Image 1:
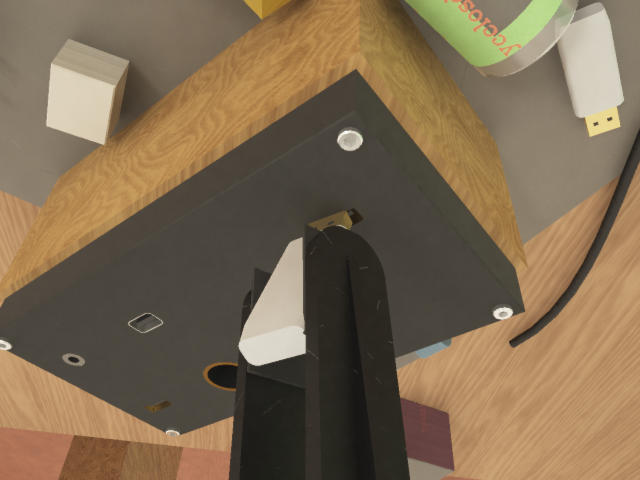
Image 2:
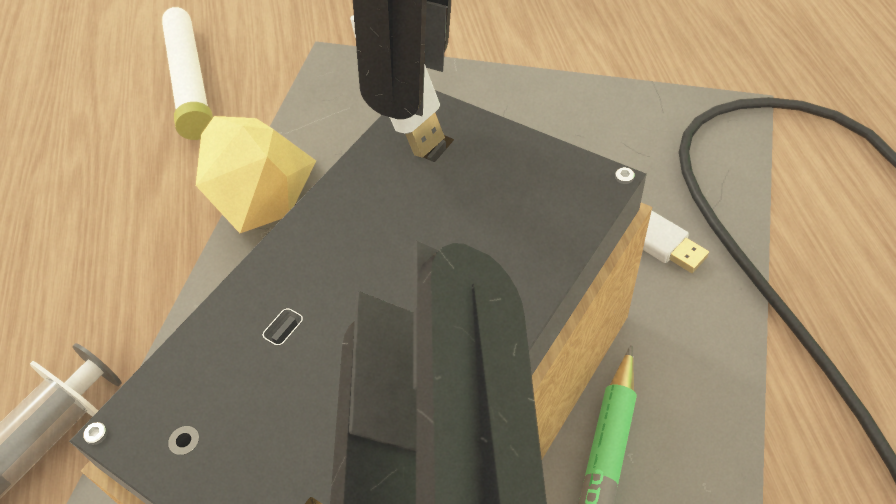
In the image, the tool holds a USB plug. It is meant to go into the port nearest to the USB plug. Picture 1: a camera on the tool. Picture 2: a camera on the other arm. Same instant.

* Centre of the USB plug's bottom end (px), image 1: (330, 223)
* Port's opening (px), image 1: (340, 223)
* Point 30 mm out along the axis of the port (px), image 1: (337, 308)
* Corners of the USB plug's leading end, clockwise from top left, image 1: (308, 223), (345, 209), (353, 223), (315, 236)
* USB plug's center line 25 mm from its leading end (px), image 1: (309, 270)
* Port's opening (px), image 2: (438, 148)
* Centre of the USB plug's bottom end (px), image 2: (429, 146)
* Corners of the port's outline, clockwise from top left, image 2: (442, 134), (454, 139), (434, 162), (422, 157)
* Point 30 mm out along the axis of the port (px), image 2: (431, 81)
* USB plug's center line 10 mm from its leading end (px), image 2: (420, 123)
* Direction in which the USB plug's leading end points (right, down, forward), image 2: [0.31, 0.71, 0.63]
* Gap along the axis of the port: 1.0 mm
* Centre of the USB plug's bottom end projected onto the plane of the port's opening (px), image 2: (430, 148)
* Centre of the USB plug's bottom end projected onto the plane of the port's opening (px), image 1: (330, 220)
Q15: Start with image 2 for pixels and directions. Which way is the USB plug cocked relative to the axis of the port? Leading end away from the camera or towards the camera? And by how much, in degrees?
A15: 13 degrees towards
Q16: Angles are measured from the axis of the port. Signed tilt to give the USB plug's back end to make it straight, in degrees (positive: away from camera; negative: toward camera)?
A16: -13°
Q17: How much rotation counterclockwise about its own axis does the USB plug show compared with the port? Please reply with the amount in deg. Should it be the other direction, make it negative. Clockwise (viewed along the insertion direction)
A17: -8
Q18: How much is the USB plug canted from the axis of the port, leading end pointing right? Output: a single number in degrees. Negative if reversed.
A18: 14
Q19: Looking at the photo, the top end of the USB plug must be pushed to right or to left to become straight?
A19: right
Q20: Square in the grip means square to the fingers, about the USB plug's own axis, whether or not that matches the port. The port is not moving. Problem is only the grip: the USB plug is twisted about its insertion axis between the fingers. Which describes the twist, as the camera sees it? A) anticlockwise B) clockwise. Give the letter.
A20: B
